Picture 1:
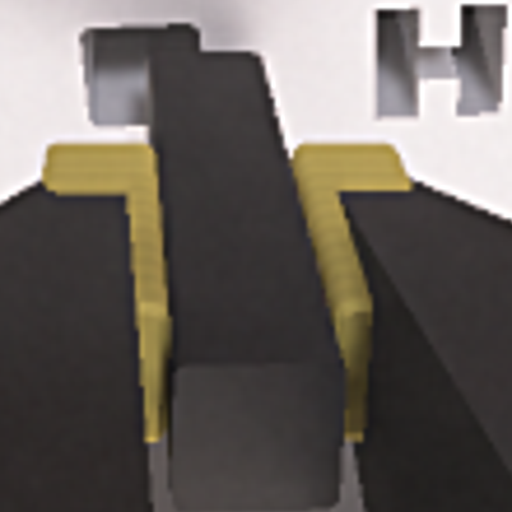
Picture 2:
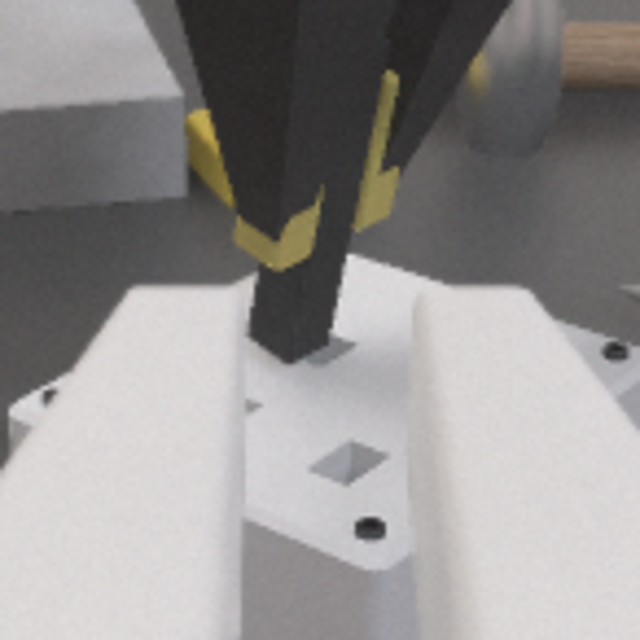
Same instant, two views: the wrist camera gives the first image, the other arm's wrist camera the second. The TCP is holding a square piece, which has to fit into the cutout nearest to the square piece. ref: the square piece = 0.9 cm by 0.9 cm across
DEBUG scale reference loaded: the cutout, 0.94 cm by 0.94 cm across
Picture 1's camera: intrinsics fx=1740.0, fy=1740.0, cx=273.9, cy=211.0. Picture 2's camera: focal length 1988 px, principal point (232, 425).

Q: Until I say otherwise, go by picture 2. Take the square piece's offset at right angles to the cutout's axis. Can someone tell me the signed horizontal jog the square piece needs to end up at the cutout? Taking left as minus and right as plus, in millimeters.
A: +4 mm

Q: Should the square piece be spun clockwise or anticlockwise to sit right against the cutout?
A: anticlockwise

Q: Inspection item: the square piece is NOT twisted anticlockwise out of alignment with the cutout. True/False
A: True

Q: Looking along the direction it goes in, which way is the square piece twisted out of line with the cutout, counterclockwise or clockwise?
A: It's twisted 5° clockwise out of line.

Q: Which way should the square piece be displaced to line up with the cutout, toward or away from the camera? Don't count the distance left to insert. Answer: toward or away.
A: away

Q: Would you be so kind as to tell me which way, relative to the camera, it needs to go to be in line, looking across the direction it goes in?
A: Away from the camera

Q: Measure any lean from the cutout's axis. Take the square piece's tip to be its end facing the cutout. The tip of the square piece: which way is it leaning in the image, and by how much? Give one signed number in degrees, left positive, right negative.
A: 8°

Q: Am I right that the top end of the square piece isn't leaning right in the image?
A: No

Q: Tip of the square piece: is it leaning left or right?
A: Left.

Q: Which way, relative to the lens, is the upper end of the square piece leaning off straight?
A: Toward the lens

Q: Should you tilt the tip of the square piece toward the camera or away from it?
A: toward
